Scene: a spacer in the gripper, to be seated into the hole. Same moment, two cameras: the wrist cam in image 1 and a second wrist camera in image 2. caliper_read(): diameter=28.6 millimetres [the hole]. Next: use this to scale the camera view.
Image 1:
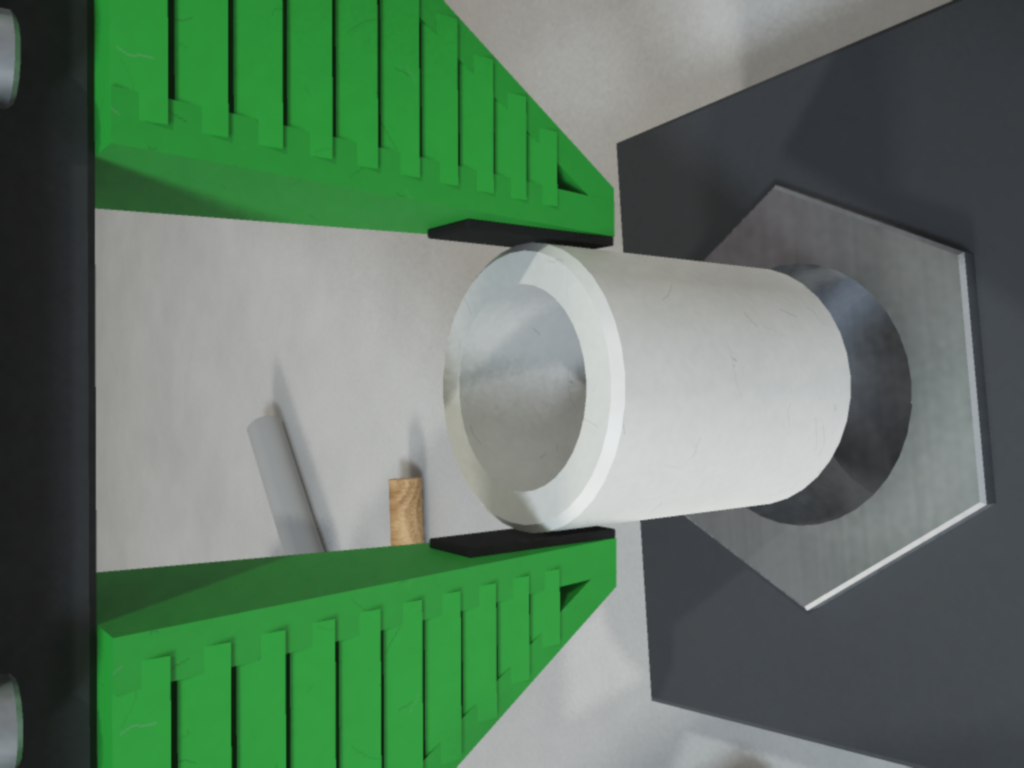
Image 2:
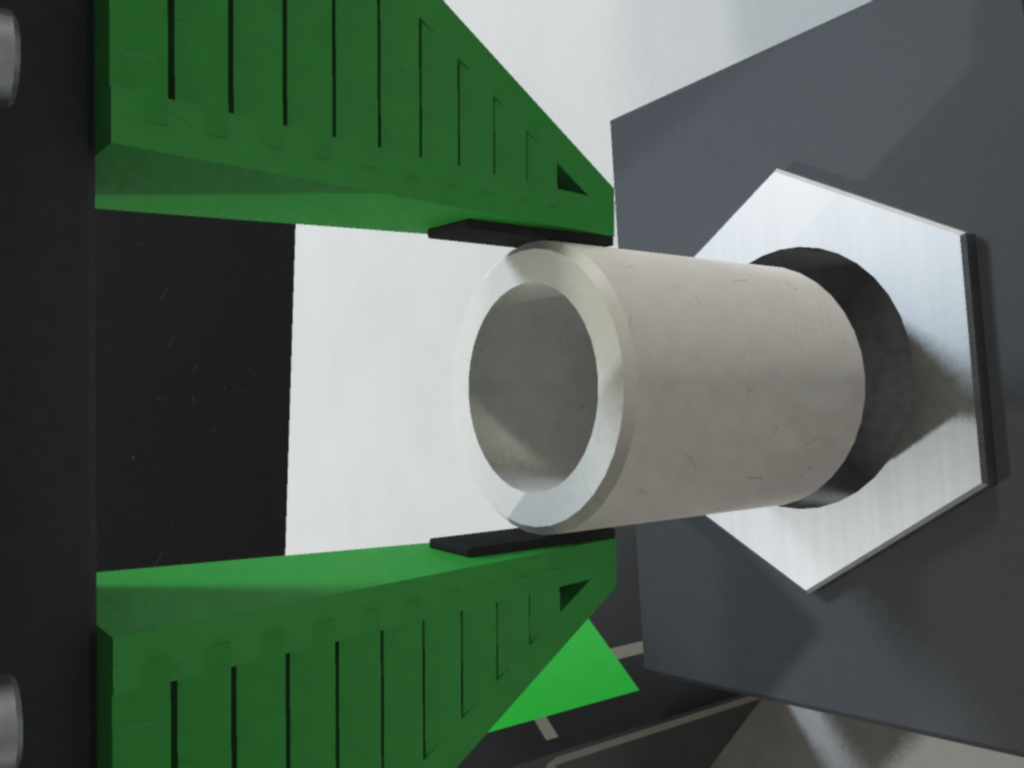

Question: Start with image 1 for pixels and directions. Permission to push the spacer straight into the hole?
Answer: Yes. It's lined up and straight, so push it straight in.
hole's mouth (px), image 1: (788, 394)
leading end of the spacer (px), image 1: (745, 386)
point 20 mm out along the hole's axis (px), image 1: (660, 396)
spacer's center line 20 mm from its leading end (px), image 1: (606, 387)
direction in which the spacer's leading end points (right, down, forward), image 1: [0.80, 0.00, 0.60]
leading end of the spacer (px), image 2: (757, 386)
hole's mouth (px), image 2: (789, 377)
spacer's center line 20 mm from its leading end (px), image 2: (617, 387)
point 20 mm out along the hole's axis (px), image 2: (661, 377)
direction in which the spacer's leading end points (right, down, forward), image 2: [0.80, 0.00, 0.60]
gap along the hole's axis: 6.5 mm
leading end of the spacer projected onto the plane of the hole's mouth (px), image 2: (795, 386)
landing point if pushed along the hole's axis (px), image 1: (783, 386)
